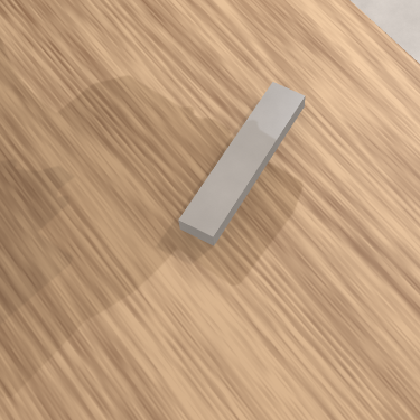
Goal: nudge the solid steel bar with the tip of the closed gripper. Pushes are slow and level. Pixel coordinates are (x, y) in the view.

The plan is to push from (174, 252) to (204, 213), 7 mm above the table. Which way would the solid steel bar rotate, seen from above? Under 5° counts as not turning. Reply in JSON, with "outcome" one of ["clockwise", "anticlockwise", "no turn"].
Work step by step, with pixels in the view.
In the view, it goes mostly up.
The center of mass is at (244, 160).
The push's line passes through the center of mass.
Pushing up, through the center of mass, slides it with almost no turn.
Answer: {"outcome": "no turn"}
